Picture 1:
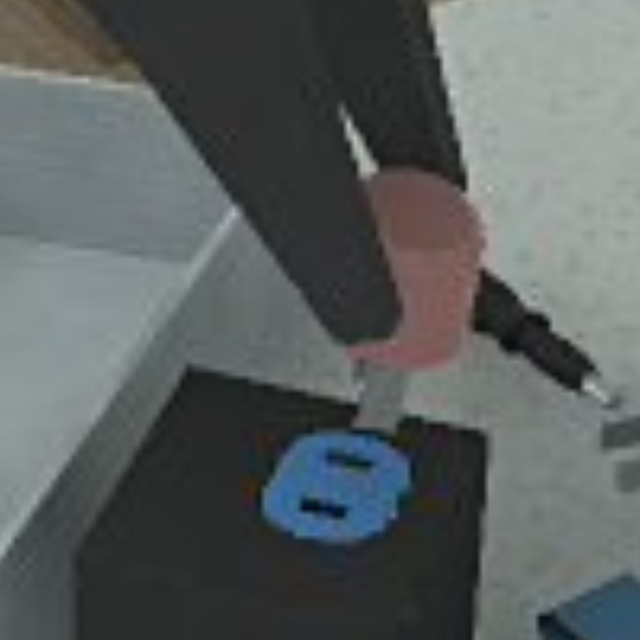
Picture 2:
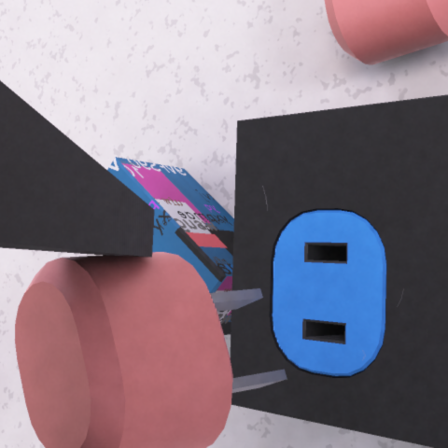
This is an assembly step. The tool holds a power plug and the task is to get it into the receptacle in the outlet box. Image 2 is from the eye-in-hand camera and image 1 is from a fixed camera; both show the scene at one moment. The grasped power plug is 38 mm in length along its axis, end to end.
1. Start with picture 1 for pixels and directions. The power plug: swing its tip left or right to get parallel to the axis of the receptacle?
right

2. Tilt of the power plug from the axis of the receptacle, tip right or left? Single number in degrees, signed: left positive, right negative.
7

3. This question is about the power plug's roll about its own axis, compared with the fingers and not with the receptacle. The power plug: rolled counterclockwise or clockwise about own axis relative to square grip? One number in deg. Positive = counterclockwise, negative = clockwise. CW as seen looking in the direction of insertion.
21

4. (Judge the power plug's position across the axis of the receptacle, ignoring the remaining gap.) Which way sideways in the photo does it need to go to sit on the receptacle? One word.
left

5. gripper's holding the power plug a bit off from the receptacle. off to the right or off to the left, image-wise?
to the right

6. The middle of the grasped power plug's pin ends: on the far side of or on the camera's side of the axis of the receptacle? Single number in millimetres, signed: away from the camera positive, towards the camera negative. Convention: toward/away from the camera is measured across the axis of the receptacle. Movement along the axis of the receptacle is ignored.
6.1

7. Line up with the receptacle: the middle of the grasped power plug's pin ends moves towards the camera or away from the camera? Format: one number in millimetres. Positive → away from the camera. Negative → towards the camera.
-6.1

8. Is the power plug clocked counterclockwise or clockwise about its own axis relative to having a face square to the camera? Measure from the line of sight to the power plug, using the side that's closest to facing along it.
counterclockwise

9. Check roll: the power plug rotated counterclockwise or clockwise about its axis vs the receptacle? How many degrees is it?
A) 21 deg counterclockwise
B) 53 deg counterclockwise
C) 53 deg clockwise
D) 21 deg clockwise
A

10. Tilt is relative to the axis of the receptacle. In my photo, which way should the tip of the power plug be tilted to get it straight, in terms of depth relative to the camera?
Away from the camera
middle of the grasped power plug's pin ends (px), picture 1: (373, 404)
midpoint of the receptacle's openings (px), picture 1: (336, 484)
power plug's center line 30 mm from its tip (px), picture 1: (406, 253)
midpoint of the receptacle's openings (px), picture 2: (324, 291)
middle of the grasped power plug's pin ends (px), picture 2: (261, 337)
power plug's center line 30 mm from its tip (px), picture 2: (102, 360)
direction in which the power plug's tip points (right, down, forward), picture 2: [0.83, -0.01, 0.56]
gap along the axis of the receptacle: 11.7 mm
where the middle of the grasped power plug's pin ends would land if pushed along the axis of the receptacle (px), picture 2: (306, 335)
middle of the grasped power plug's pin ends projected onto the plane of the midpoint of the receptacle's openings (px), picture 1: (370, 460)

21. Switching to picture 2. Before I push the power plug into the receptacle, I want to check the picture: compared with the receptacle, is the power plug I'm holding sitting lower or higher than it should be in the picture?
lower

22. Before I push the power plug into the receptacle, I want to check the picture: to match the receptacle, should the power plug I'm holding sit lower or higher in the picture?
higher
